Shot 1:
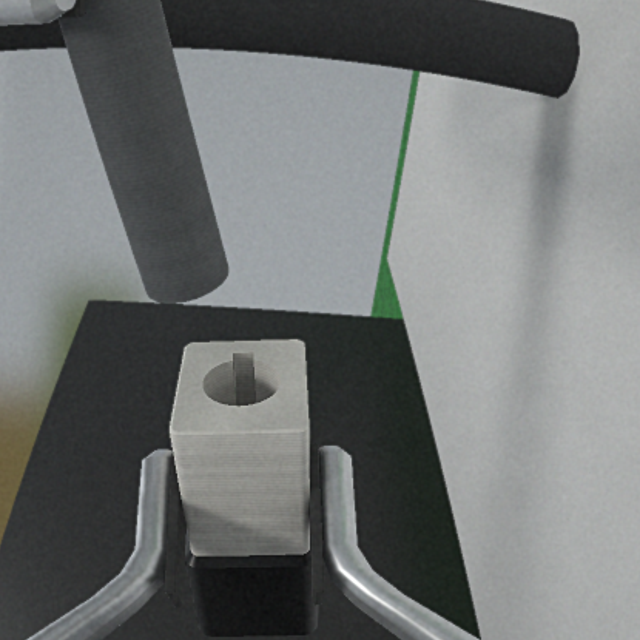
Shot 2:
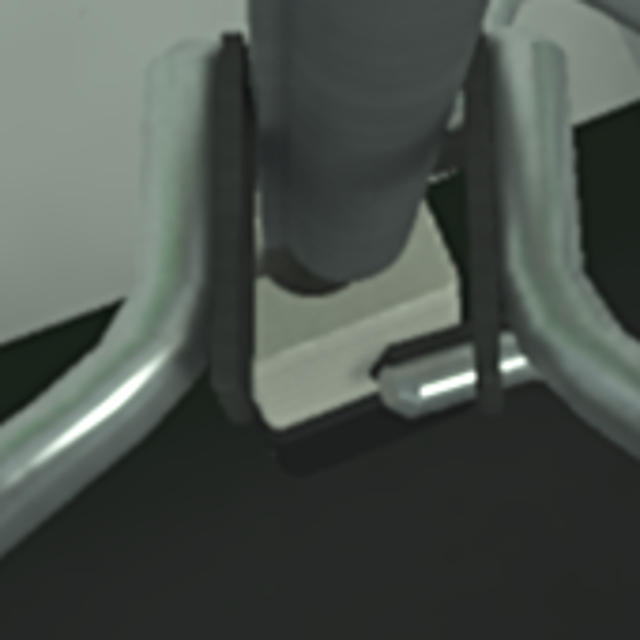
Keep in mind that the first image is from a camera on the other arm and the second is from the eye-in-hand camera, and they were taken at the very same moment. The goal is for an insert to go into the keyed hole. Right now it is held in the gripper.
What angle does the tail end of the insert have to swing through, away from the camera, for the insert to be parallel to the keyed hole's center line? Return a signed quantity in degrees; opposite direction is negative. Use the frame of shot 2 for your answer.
8
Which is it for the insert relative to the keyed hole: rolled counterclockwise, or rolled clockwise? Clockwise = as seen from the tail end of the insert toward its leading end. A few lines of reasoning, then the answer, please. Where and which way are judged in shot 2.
Across its leading end, its midline runs from (272, 231) to (421, 204)
Matched to the keyed hole, that would run from (275, 244) to (417, 191)
So it's rolled about 10° clockwise
Final answer: Clockwise
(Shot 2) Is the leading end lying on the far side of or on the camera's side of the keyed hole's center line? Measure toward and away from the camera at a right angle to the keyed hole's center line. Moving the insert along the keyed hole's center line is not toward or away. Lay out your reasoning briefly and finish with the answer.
Shot 2: leading end at (347, 218), keyed hole at (313, 240)
Shot 1: leading end at (187, 278), keyed hole at (241, 381)
Let g be the gap along the axis, d the offset away from shot 2's camera, and s the offset to the right in shot 2
s ≈ 3.8 mm
In shot 2 it looks 1.2 mm out along the axis: 0.34 g + 0.94 d - 0.03 s = 1.2
In shot 1 it looks 15.2 mm out along the axis: 0.81 g - 0.12 d - 0.58 s = 15.2
Solving: g = 20.6 mm, d = -6.0 mm
Final answer: Camera's side
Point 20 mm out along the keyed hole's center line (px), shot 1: (233, 271)
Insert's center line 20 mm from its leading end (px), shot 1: (149, 151)
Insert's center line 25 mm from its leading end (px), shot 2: (358, 150)
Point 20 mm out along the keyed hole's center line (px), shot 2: (293, 173)
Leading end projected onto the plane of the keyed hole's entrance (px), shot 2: (362, 283)
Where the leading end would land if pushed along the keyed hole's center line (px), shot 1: (200, 394)
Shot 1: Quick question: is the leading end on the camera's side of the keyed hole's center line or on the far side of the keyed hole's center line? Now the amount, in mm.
2.2 mm to the camera's side
